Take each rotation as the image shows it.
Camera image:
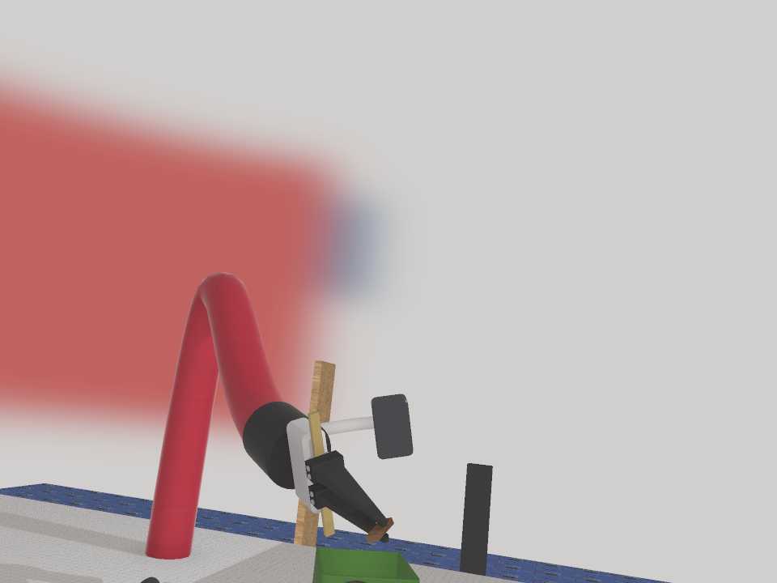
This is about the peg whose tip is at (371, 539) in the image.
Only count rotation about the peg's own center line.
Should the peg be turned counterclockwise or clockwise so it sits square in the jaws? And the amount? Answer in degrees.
19° clockwise

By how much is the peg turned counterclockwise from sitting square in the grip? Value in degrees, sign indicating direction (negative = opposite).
19
